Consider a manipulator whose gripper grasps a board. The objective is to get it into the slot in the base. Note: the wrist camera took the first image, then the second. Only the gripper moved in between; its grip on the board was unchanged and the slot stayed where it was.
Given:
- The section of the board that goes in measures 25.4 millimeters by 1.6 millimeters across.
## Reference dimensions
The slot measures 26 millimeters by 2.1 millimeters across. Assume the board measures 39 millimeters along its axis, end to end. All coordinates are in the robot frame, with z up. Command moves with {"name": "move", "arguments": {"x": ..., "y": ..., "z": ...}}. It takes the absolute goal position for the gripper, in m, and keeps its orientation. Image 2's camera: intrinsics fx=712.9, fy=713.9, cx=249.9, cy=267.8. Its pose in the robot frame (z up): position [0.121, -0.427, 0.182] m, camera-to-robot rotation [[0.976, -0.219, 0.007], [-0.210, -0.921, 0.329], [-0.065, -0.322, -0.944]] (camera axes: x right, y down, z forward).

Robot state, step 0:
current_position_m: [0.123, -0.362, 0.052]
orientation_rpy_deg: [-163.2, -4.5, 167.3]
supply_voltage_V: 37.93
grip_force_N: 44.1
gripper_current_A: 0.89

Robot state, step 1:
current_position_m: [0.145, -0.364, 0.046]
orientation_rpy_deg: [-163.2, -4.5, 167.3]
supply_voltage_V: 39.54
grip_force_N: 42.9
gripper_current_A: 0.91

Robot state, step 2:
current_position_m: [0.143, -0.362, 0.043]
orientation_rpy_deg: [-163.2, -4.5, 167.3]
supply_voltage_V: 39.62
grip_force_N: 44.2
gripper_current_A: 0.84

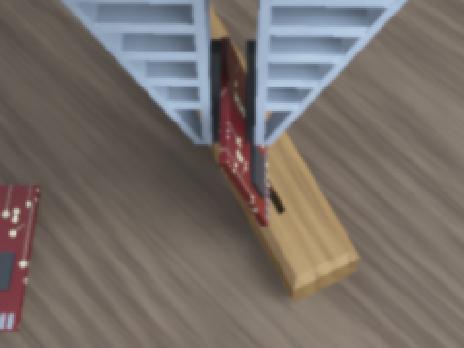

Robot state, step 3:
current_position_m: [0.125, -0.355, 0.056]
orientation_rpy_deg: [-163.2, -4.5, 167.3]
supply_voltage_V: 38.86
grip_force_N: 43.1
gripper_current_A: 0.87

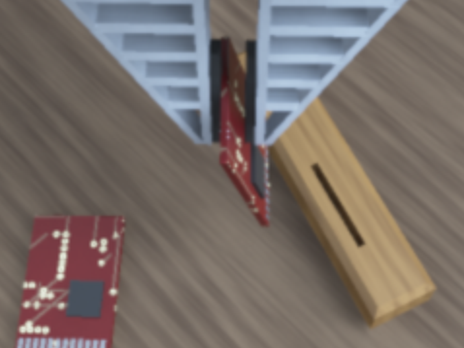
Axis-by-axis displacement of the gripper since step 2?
[-0.018, 0.007, 0.013]

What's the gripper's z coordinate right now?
0.056

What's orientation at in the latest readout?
[-163.2, -4.5, 167.3]

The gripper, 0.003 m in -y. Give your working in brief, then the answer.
Now at [0.125, -0.355, 0.056]
Move by [0.000, -0.003, 0.000]
x: 0.125 + 0.000 = 0.125
y: -0.355 - 0.003 = -0.358
z: 0.056 + 0.000 = 0.056
Answer: {"name": "move", "arguments": {"x": 0.125, "y": -0.358, "z": 0.056}}
